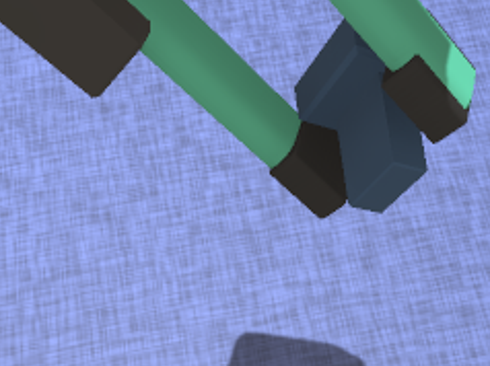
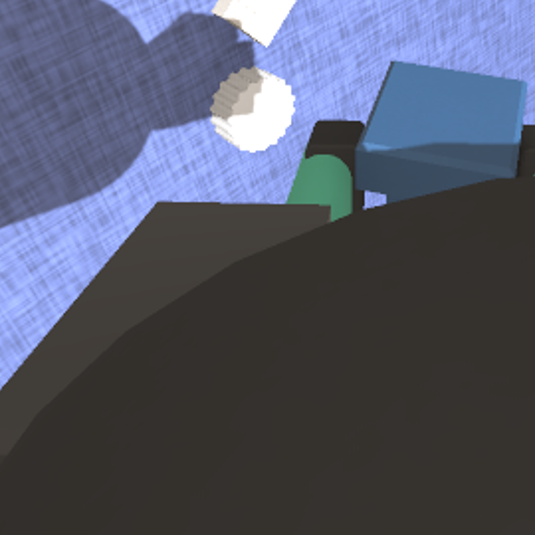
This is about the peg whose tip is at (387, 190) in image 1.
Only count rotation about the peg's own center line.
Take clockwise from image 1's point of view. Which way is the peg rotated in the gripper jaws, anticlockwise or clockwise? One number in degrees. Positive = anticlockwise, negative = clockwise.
13
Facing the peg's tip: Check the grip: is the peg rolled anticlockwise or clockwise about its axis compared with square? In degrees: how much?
anticlockwise, 13°
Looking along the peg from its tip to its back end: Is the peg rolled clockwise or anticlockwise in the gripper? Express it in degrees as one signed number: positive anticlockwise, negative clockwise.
13
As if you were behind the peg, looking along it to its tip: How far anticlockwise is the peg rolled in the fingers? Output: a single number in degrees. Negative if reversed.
-13
